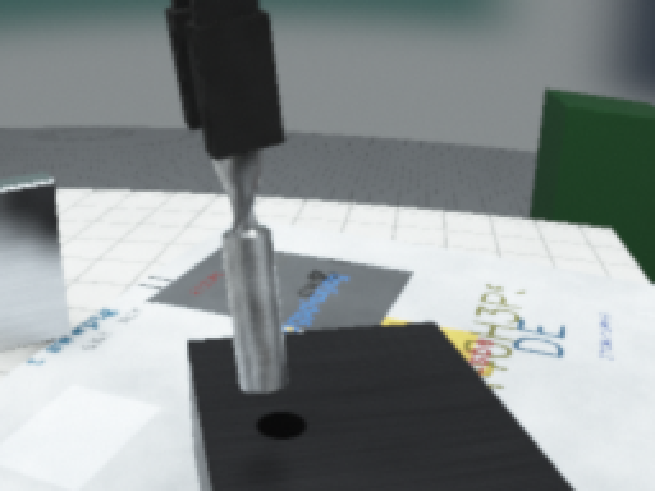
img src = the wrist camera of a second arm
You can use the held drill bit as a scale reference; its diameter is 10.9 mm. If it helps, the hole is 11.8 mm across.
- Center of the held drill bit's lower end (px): (265, 388)
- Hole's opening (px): (281, 425)
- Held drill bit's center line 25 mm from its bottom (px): (251, 279)
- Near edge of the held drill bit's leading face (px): (264, 395)
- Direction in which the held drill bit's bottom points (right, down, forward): [0.09, 0.94, 0.32]
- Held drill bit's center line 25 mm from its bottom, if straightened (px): (264, 284)
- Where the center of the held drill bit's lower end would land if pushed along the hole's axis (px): (265, 428)
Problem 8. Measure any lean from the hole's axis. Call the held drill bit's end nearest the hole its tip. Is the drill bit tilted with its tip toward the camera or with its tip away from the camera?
It's tilted 9° with its tip toward the camera.
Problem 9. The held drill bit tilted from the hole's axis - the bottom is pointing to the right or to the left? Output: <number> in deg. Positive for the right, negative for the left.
7
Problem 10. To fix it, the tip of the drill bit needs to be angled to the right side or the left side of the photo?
It needs to be angled to the left side.
